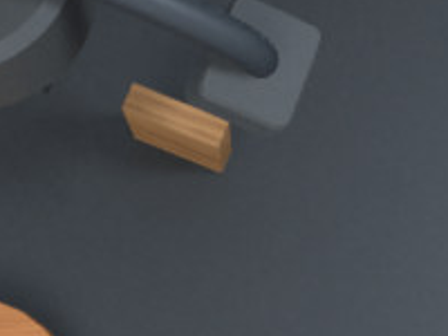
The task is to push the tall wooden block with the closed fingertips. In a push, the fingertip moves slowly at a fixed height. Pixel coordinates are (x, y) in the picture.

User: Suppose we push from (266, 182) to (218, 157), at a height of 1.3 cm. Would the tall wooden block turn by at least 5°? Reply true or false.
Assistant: false

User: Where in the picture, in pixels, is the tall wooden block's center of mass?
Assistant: (179, 130)

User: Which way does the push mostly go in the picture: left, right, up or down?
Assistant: left
